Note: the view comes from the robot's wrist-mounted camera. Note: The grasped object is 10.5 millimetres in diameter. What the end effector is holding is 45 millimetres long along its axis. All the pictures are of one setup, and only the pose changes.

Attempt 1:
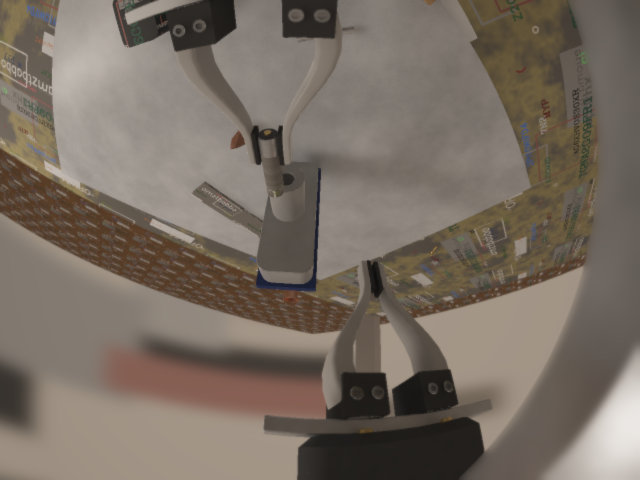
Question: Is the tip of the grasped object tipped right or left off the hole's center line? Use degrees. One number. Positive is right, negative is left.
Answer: 0.1
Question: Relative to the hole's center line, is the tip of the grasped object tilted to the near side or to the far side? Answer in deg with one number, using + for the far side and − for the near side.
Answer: 0.5
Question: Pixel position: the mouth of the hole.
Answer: [285, 178]
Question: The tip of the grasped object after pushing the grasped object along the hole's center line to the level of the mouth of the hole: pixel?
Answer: [276, 193]
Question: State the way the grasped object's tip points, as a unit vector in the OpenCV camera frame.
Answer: [-0.04, 0.50, 0.87]

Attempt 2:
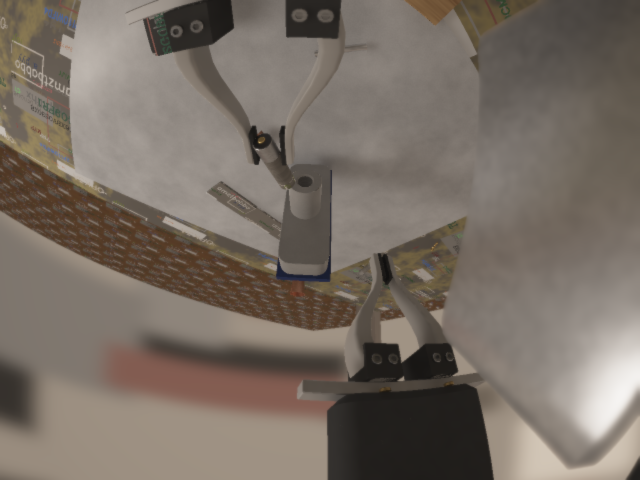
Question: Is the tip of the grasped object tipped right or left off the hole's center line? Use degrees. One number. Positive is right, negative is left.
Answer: 13.0
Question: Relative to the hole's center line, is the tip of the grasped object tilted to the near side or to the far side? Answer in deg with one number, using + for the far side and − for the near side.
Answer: 13.5
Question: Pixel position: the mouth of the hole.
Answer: [305, 180]
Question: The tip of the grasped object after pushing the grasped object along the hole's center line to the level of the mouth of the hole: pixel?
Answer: [289, 201]
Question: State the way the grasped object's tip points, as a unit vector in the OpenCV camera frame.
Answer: [0.17, 0.26, 0.95]

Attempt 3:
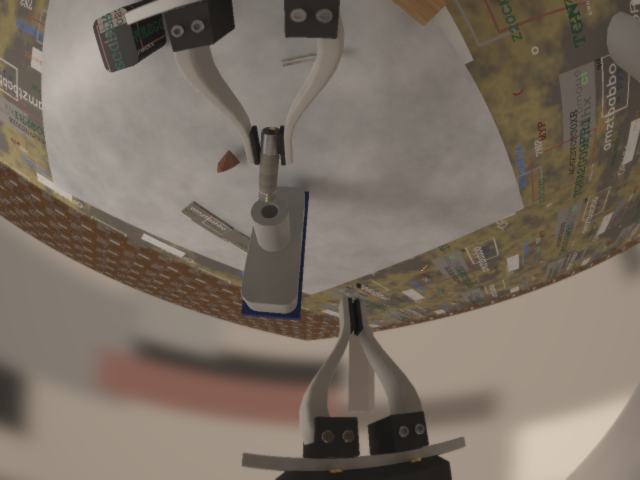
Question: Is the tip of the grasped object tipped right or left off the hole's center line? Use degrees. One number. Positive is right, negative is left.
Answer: -8.8
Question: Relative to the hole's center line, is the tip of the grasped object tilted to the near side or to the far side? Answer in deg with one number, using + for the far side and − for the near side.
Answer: -7.6
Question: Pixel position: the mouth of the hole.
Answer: [269, 210]
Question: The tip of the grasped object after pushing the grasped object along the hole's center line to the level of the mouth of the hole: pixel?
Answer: [269, 210]
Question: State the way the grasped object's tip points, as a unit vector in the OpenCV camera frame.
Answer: [-0.18, 0.65, 0.74]

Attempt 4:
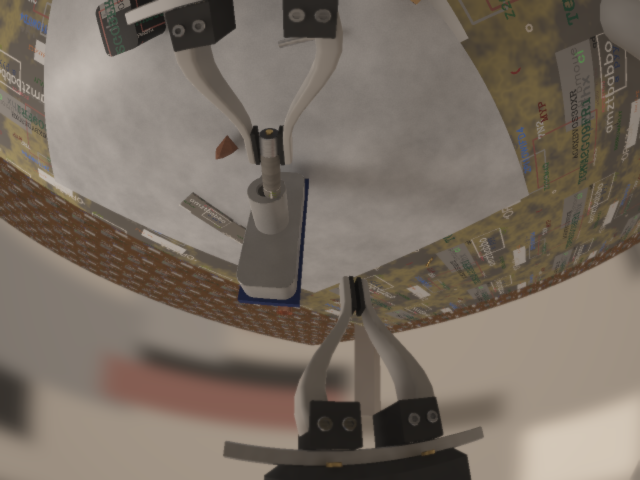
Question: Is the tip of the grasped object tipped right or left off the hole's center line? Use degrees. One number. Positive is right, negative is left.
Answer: -3.2
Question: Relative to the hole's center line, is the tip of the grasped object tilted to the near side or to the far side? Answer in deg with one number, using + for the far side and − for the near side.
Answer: 2.1
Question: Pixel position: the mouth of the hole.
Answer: [266, 189]
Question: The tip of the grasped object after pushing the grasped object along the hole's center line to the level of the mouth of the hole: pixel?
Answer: [272, 192]
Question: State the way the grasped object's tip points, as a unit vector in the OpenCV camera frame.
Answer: [-0.10, 0.52, 0.85]

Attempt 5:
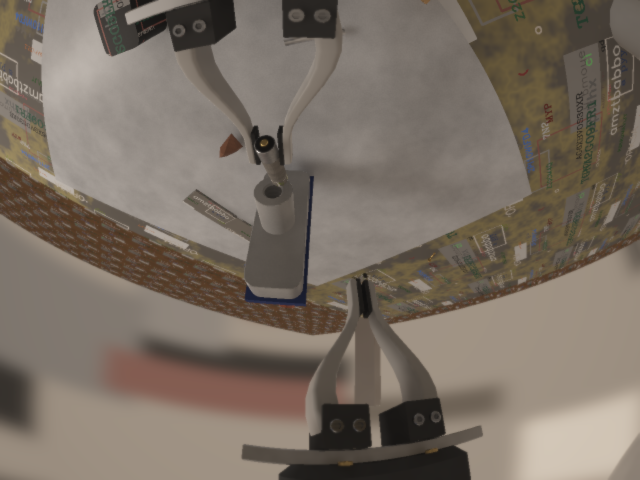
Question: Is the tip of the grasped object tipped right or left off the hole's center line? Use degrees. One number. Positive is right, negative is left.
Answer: 7.4
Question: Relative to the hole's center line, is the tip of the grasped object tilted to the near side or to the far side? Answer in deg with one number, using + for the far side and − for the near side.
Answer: 20.4
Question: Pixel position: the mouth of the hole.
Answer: [272, 190]
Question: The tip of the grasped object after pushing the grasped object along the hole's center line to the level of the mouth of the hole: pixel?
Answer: [280, 182]
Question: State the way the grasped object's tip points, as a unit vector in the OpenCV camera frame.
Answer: [0.02, 0.16, 0.99]

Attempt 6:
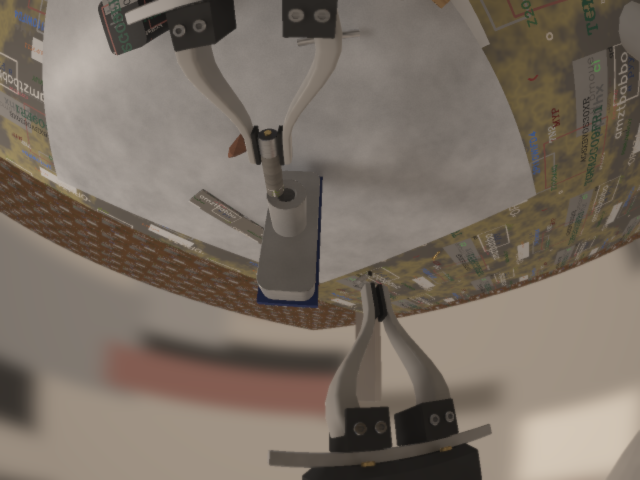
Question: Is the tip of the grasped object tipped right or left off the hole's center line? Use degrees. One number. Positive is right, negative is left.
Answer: -0.5
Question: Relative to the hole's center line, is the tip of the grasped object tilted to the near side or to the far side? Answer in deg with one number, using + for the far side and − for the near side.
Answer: 0.4
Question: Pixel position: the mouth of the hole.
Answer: [286, 193]
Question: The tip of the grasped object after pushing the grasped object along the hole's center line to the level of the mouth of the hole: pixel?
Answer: [275, 193]
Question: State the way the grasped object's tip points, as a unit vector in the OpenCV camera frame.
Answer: [-0.05, 0.48, 0.87]

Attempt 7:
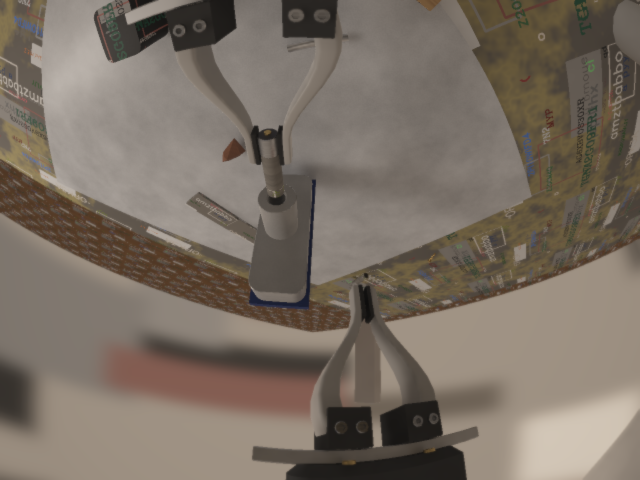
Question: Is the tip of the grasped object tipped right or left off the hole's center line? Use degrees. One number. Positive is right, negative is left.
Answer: 0.0
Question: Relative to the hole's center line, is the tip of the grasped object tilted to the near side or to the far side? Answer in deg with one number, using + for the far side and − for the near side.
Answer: 0.0
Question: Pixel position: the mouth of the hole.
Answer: [276, 197]
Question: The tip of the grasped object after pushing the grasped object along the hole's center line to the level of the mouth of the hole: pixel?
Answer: [276, 197]
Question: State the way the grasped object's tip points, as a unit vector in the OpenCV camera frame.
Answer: [-0.04, 0.50, 0.87]
